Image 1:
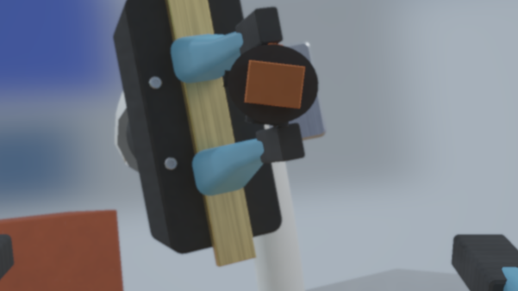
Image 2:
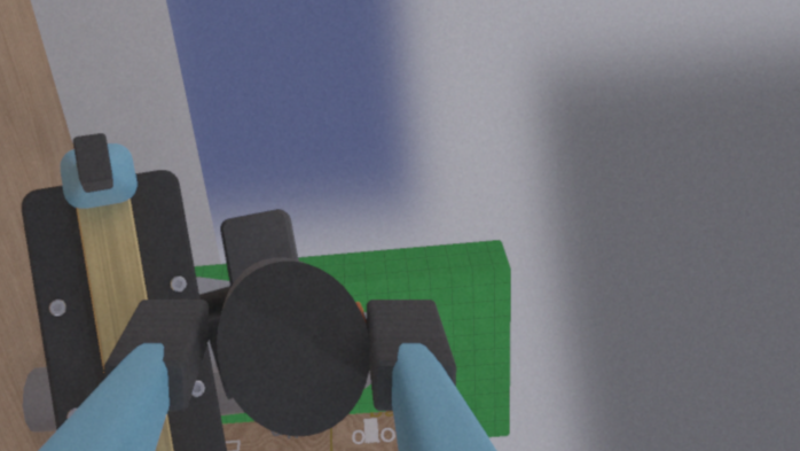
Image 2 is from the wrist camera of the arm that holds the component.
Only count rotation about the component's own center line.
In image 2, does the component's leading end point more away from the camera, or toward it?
Away
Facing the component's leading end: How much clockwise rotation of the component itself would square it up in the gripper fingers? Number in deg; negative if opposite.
-17
